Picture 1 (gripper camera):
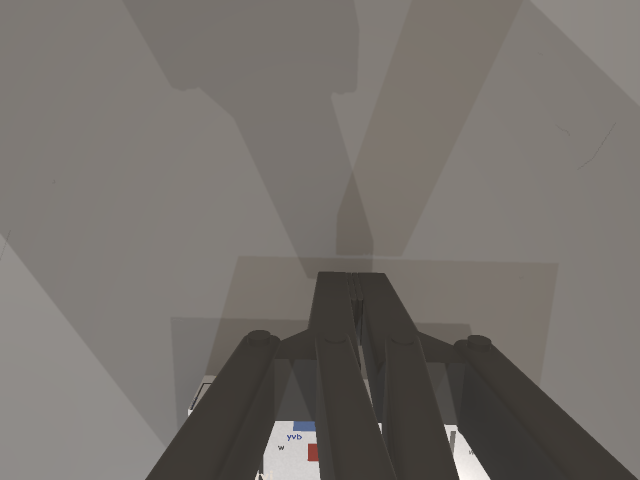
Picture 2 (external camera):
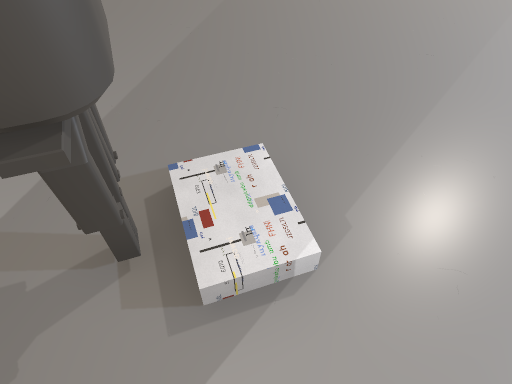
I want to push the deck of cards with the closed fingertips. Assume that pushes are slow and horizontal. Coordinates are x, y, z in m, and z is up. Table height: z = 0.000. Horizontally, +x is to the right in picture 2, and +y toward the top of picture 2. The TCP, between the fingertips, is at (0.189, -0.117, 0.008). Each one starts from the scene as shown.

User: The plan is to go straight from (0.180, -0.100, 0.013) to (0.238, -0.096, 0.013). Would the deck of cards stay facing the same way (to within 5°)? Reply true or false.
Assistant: true

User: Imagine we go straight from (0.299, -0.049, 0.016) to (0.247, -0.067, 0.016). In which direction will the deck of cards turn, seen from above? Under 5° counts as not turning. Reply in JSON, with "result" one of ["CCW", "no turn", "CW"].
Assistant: {"result": "CCW"}

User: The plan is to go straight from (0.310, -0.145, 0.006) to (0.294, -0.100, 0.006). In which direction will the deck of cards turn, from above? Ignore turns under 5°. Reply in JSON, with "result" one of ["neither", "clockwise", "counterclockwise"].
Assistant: {"result": "counterclockwise"}

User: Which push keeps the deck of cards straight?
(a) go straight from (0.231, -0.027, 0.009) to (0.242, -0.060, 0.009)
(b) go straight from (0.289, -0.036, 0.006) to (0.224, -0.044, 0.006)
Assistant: (a)

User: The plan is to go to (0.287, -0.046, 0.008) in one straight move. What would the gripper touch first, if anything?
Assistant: The deck of cards

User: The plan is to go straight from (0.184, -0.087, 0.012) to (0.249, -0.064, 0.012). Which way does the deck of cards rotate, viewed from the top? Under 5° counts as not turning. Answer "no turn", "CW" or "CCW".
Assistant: CW

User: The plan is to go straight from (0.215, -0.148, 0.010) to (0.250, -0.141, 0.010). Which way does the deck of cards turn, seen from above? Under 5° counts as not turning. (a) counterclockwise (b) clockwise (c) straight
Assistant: a

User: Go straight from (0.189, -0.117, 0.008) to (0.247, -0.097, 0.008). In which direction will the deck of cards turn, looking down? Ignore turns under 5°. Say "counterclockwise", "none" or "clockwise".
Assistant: none

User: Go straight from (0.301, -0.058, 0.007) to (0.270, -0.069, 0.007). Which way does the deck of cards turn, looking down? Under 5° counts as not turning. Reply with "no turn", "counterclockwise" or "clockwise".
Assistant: counterclockwise

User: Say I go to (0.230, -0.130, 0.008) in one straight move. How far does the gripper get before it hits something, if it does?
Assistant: About 0.035 m

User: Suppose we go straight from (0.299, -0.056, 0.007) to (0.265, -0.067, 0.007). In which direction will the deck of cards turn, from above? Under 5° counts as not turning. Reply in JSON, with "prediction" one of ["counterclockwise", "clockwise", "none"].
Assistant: {"prediction": "counterclockwise"}

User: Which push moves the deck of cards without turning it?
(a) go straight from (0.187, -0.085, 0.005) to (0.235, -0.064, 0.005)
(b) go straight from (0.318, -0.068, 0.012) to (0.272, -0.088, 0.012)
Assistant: (b)

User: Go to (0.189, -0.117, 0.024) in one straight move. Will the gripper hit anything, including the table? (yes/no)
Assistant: no

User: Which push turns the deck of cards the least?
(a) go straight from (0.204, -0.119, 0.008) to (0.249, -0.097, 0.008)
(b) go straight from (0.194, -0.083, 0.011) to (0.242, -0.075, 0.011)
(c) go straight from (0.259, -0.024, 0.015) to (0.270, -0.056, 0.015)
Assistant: (a)
